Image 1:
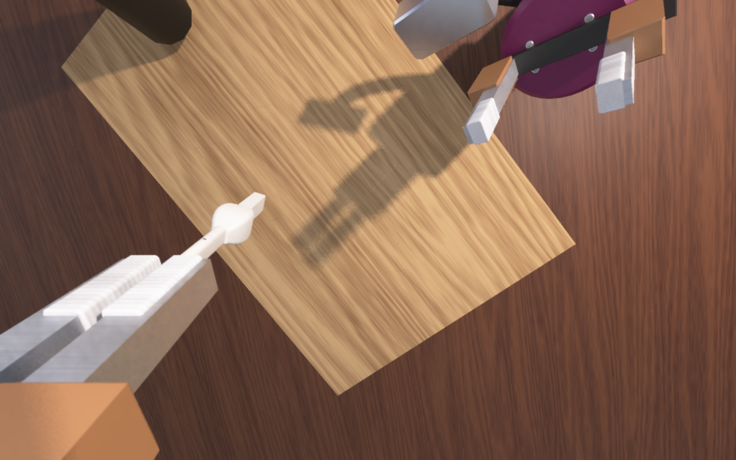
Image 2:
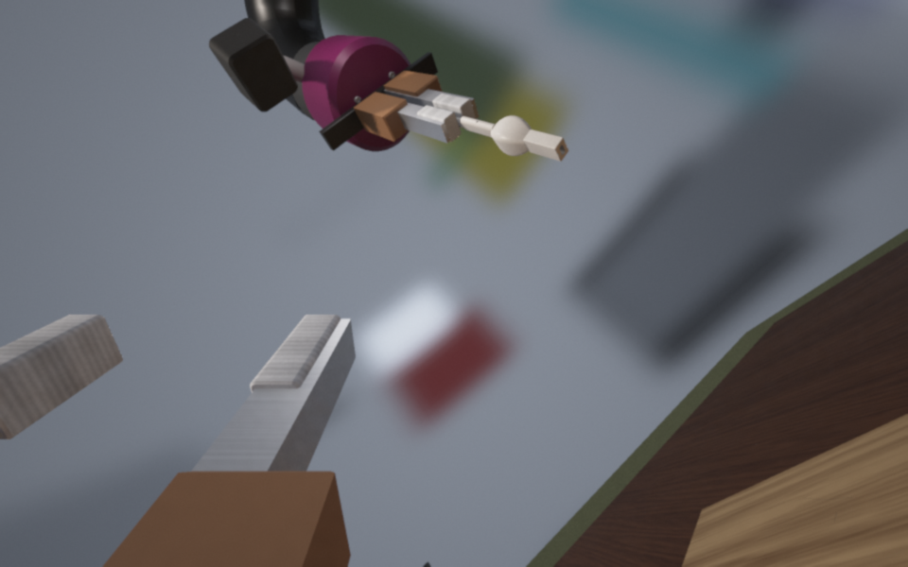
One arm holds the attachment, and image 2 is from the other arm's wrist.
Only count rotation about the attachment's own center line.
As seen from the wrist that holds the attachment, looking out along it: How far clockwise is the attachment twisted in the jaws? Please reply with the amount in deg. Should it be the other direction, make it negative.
18.7

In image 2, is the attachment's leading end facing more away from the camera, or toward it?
toward

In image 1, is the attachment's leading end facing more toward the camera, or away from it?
away
